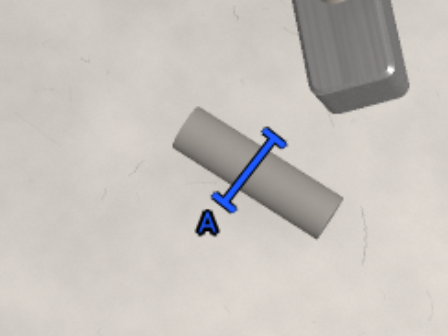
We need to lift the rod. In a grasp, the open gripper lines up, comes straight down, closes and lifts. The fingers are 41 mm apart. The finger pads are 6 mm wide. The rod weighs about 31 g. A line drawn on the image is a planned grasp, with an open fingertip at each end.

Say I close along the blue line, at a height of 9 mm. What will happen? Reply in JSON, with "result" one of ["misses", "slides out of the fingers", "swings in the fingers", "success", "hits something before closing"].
{"result": "success"}
